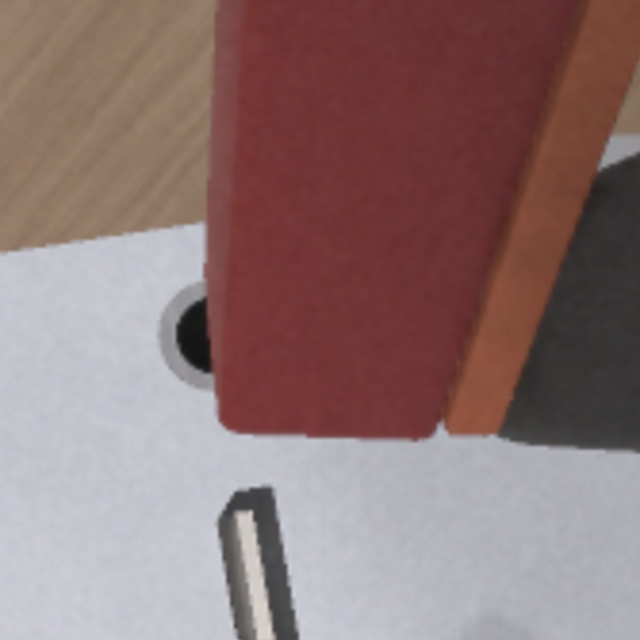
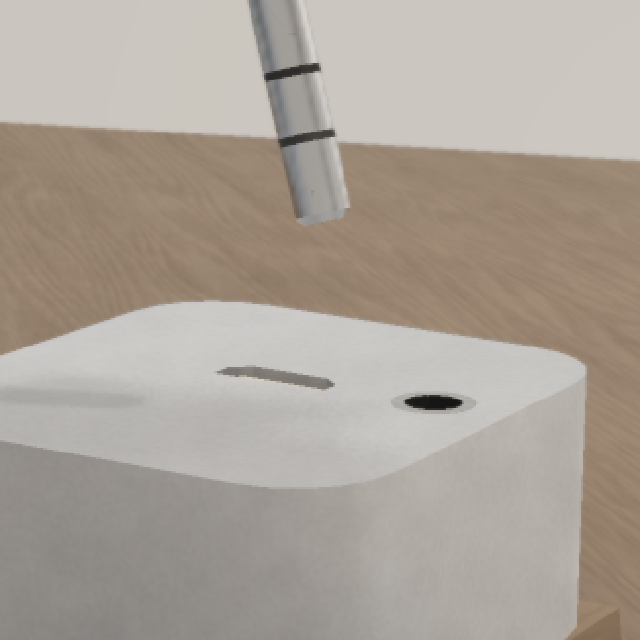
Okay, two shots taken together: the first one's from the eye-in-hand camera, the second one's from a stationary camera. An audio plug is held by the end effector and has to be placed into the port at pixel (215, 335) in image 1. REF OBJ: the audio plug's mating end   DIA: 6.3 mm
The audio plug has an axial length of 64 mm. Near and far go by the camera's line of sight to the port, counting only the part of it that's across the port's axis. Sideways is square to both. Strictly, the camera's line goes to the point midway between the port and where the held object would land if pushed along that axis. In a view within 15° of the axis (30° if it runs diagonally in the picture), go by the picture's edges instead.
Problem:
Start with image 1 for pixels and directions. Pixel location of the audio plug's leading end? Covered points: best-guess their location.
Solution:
[390, 350]

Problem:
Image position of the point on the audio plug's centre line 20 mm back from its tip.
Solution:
[484, 334]

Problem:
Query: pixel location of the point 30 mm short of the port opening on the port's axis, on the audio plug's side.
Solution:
[287, 153]

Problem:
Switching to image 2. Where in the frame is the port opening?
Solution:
[433, 402]

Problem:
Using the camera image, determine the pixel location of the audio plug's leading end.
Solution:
[325, 221]

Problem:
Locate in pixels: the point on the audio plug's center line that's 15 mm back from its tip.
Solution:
[296, 90]

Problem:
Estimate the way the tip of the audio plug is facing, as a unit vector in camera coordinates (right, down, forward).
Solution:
[0.21, 0.98, 0.04]

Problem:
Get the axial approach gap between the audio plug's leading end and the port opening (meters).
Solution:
0.0211

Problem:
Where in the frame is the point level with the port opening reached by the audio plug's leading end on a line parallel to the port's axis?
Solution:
[321, 403]

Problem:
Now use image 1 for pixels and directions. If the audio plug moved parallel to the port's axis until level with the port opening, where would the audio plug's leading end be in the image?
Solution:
[321, 442]

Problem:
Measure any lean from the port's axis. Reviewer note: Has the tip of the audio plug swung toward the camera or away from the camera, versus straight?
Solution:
The tip has swung 16° away from the camera.

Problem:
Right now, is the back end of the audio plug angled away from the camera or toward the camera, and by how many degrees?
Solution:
Toward the camera, 16 degrees

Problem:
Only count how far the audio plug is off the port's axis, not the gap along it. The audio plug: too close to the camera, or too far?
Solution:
Too close

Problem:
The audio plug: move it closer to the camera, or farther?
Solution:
Farther
